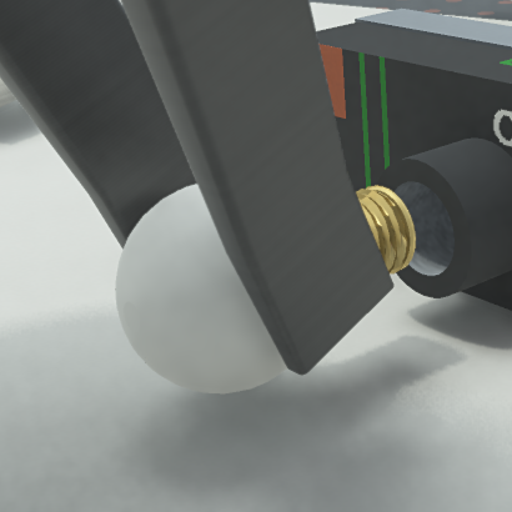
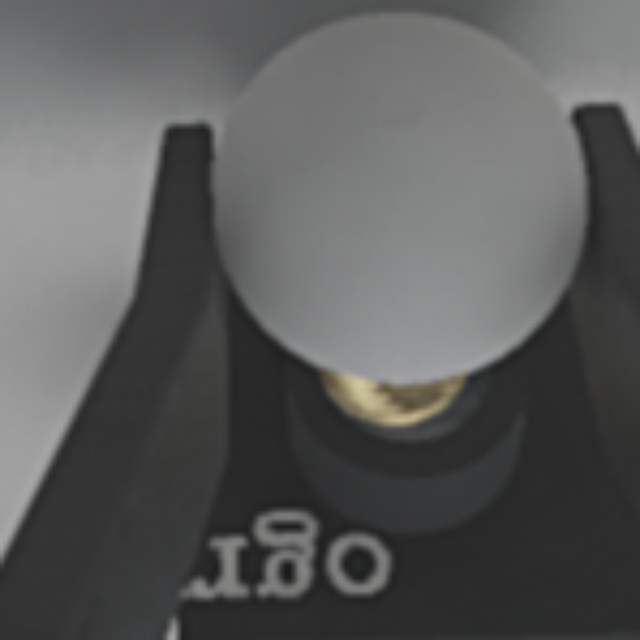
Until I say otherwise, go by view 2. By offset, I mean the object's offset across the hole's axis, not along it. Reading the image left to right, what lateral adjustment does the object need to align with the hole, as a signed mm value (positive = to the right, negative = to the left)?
+1.4 mm
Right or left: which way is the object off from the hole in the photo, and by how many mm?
Left, 1.4 mm
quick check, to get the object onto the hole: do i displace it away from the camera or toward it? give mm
away from the camera, 3.1 mm
